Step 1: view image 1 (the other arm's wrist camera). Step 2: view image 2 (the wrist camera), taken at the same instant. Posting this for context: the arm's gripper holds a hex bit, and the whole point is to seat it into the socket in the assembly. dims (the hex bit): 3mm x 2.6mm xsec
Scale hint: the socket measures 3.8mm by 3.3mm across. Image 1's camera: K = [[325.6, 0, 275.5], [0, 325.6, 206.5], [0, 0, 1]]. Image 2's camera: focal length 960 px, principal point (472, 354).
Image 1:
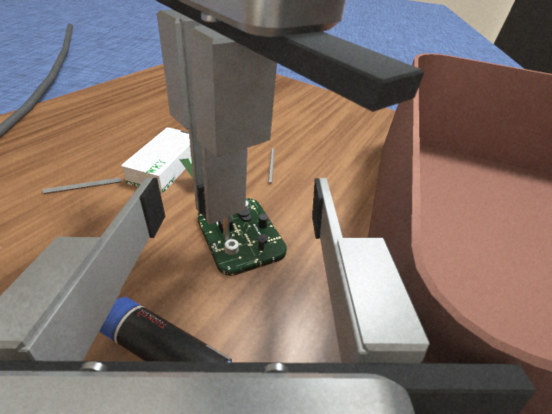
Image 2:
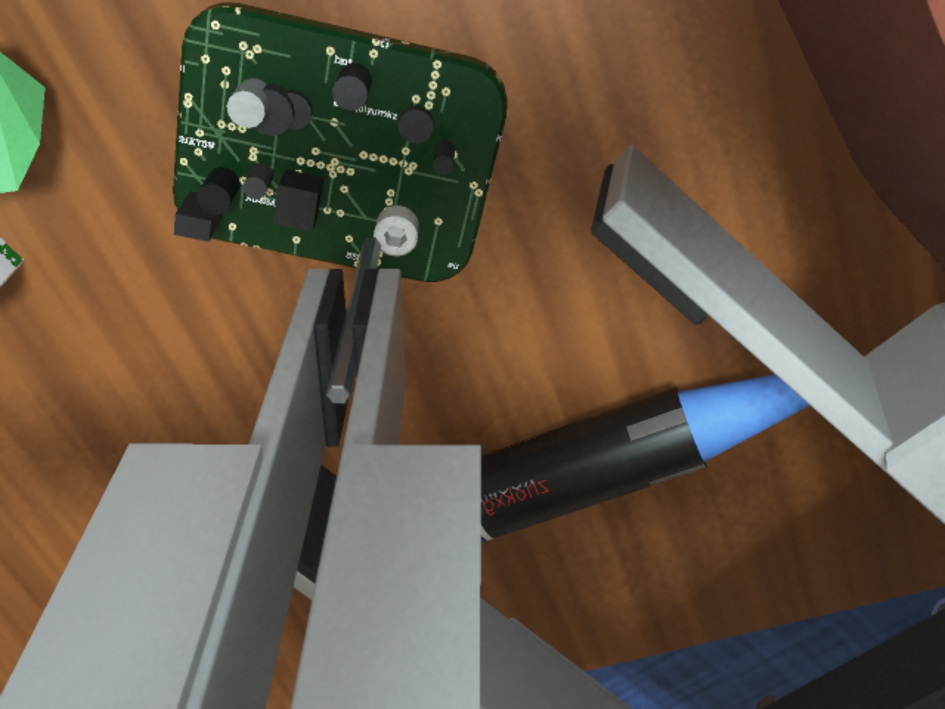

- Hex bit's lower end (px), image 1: (226, 238)
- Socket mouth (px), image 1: (231, 243)
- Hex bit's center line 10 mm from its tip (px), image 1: (226, 224)
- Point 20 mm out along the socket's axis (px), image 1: (231, 215)
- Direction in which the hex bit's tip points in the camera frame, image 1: [-0.09, 0.75, 0.66]
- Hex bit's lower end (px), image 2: (372, 244)
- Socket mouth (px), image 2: (395, 237)
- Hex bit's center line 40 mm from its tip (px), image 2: (340, 384)
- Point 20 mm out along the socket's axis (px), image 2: (384, 297)
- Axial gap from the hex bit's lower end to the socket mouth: 1 mm
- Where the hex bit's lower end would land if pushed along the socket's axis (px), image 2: (372, 242)
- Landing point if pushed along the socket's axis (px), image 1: (226, 239)

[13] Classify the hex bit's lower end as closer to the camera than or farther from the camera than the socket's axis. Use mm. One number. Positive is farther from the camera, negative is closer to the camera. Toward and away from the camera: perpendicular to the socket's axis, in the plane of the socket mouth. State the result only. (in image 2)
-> 2

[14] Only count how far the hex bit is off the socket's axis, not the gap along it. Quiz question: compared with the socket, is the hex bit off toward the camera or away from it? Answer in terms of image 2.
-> Away from it

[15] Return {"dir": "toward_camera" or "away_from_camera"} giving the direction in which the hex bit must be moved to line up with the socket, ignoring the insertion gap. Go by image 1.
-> {"dir": "toward_camera"}

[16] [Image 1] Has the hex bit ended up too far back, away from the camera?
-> Yes

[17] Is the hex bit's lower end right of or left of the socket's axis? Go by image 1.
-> Left

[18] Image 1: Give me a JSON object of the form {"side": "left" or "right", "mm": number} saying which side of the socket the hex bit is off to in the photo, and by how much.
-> {"side": "left", "mm": 3}
